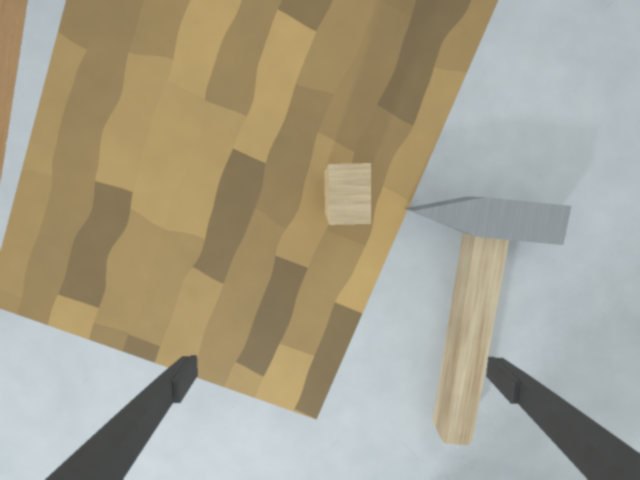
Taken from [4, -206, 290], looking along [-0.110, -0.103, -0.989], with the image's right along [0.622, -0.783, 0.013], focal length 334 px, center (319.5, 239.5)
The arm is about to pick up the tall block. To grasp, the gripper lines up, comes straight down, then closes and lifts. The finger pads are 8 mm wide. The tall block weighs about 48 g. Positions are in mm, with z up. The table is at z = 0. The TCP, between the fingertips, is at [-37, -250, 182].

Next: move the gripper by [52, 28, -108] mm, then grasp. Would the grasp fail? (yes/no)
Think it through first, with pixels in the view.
Open fingertips: [268, 191] and [424, 193]
Their height above the table: 74 mm
Way in: clear.
The fingers overlap it by 22 mm from their tips.
Width at the pads: 23 mm
Once gripped, the pads press on it head-on.
Weight: about 48 g
Center of mass: [343, 193], 1 mm horizontally from the middle of where it's gripped
The pads can hold that.
Answer: no
